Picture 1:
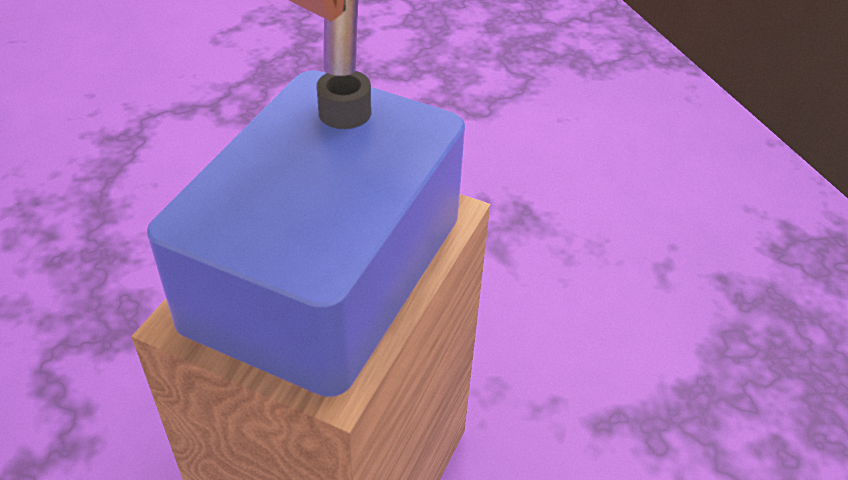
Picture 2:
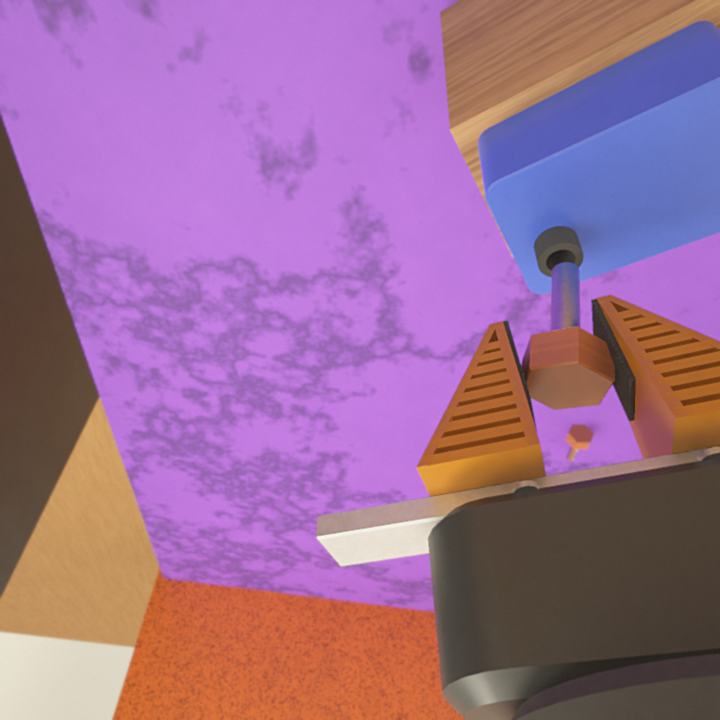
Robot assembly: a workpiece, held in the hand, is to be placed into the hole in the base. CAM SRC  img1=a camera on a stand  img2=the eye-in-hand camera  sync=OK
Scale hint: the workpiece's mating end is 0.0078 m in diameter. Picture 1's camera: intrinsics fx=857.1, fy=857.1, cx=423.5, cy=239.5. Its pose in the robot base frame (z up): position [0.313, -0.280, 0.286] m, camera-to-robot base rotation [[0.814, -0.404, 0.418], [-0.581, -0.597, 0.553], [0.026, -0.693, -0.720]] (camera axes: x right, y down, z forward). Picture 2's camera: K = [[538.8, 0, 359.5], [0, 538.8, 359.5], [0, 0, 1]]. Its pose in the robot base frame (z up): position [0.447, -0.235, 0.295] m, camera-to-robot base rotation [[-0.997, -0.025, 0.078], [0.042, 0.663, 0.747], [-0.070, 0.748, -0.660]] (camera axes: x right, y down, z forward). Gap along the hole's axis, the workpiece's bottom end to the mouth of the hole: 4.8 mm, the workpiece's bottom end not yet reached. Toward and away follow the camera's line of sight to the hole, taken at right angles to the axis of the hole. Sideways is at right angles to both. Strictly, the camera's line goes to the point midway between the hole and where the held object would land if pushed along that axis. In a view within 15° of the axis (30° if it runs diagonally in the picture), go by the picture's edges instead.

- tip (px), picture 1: (339, 68)
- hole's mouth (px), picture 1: (343, 84)
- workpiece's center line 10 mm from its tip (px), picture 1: (340, 28)
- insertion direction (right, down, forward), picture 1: [-0.03, 0.69, 0.72]
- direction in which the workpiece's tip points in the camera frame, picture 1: [-0.08, 0.81, 0.58]
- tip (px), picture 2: (565, 272)
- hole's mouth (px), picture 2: (560, 260)
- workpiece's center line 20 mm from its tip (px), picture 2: (565, 323)
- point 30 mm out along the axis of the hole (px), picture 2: (580, 331)
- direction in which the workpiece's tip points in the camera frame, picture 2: [0.21, -0.80, 0.55]
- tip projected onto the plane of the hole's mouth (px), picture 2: (562, 261)
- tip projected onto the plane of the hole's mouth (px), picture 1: (340, 85)

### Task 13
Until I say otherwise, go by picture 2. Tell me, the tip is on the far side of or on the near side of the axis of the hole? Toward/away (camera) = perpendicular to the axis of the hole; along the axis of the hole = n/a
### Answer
far side

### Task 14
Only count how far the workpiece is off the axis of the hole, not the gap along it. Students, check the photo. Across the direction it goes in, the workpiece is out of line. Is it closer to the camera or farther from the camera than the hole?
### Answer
Farther

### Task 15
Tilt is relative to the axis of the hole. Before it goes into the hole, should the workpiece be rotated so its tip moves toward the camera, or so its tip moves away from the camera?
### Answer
It should be rotated so its tip moves away from the camera.

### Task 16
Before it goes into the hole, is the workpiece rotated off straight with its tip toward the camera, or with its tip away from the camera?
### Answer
It's rotated with its tip toward the camera.

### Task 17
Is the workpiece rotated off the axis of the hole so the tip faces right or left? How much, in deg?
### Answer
right, 10°

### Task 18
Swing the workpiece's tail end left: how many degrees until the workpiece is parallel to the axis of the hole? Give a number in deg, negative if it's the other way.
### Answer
-10

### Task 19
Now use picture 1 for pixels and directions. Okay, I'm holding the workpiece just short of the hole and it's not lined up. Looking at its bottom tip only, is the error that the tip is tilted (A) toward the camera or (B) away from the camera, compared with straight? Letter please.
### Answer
A

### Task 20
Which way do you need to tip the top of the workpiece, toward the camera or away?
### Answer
toward
